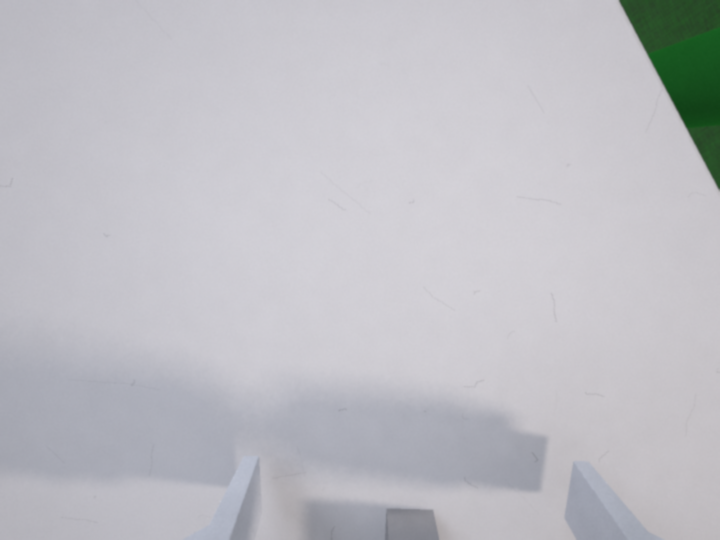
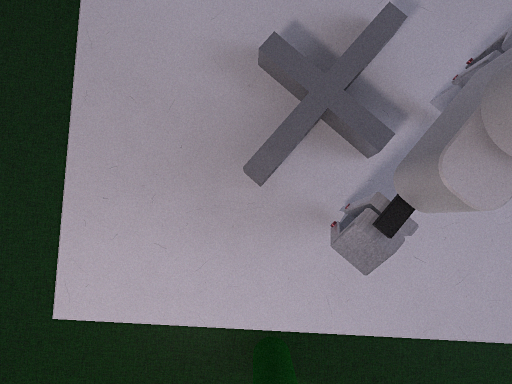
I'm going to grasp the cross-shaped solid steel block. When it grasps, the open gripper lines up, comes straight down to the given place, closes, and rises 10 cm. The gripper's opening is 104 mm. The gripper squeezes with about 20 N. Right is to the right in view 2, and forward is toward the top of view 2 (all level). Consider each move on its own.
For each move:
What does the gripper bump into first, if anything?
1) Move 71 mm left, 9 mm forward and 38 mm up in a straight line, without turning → Nothing
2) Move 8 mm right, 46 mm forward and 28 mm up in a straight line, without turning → Nothing
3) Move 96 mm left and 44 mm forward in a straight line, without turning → The cross-shaped solid steel block
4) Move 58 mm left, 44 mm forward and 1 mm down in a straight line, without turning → The cross-shaped solid steel block
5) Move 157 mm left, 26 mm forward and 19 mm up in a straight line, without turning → The cross-shaped solid steel block
